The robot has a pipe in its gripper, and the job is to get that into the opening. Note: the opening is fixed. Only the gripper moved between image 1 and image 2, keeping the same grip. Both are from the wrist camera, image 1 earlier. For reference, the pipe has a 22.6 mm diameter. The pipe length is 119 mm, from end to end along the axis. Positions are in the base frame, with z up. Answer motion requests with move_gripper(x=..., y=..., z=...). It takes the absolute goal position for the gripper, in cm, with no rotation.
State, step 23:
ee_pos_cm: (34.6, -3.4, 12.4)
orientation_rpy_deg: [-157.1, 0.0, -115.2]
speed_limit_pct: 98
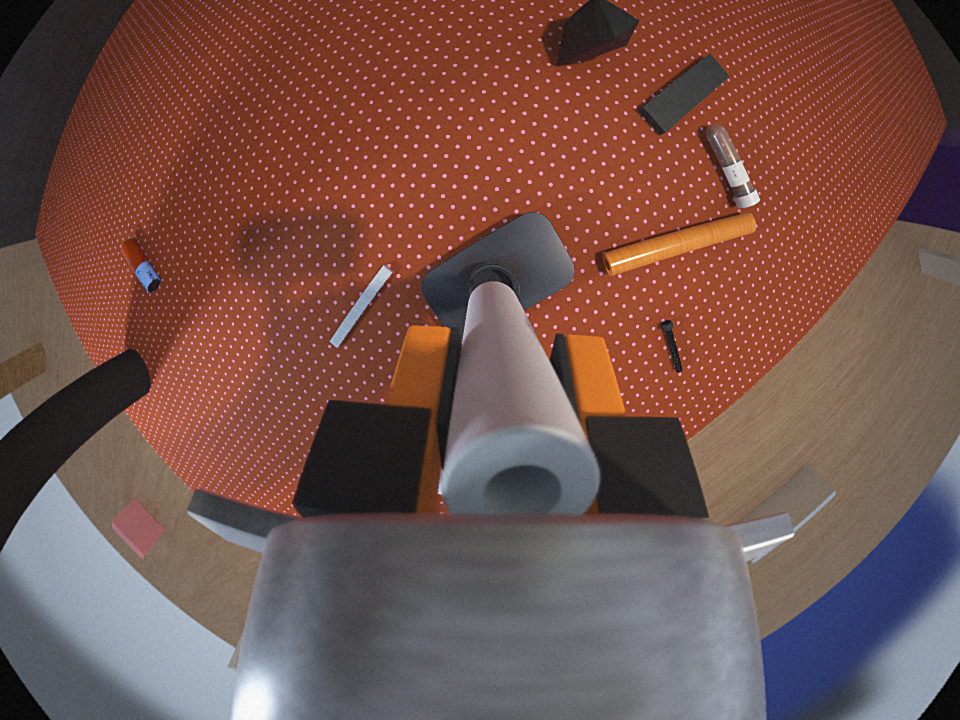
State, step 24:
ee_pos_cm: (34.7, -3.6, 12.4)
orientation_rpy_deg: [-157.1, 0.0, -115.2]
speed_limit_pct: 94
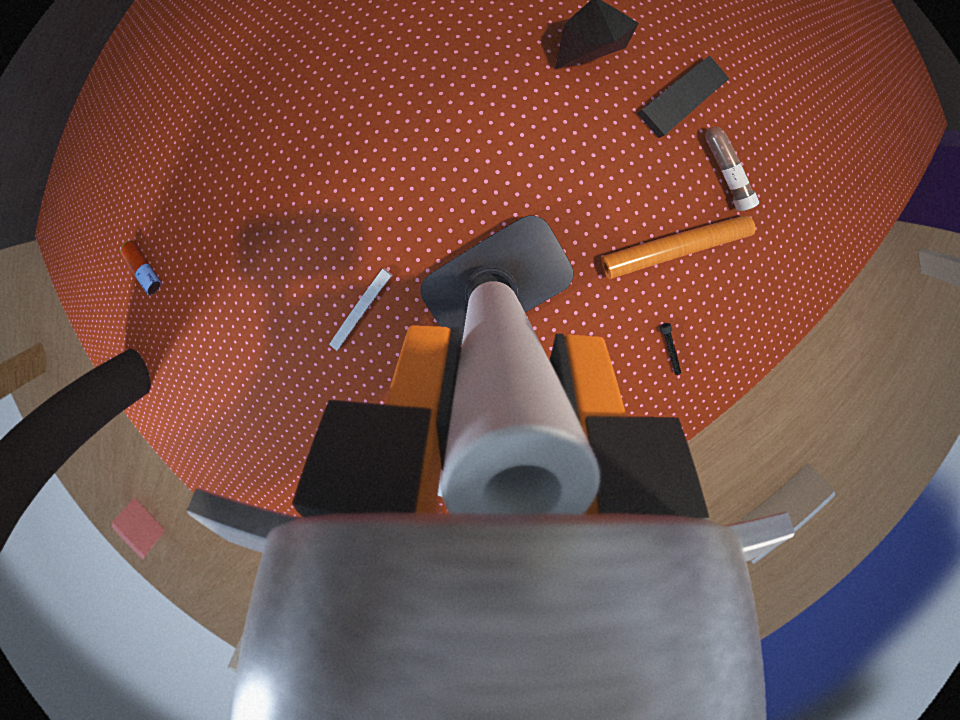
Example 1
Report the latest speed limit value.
94%
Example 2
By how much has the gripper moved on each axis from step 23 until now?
(0.1, -0.2, 0.0)
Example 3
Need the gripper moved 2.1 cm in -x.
move_gripper(x=32.6, y=-3.6, z=12.4)
